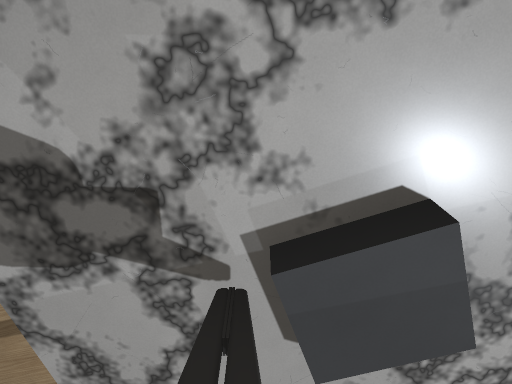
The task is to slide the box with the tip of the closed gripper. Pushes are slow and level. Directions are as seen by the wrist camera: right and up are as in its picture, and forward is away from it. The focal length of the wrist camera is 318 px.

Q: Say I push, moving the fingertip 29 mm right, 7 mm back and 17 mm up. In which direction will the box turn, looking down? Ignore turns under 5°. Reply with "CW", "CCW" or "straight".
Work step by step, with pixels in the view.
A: The push goes from [232, 295] to [306, 258].
In the view, it goes mostly right.
The center of mass is at [370, 295].
The push's line passes above the center of mass.
Pushing right, above the center of mass, turns it clockwise.
Answer: CW

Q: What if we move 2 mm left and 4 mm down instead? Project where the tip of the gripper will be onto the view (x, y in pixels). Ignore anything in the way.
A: [227, 304]

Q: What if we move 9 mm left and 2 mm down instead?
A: [210, 300]

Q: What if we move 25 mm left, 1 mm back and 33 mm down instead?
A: [171, 376]

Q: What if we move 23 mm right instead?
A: [288, 295]

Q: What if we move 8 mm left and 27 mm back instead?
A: [200, 321]
